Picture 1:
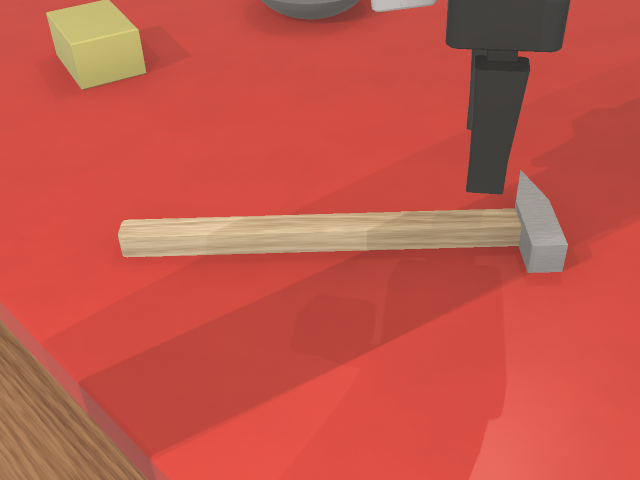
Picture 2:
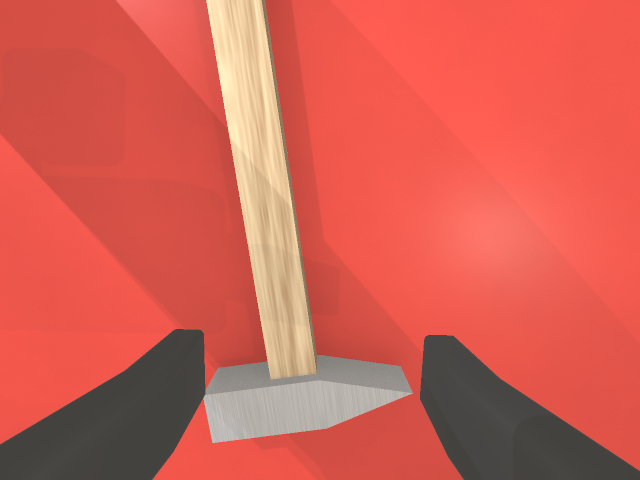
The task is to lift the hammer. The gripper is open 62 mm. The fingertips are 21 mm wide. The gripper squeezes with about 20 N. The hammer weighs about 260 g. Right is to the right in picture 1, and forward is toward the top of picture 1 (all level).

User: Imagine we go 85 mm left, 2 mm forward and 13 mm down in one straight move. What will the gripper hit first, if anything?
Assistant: Nothing
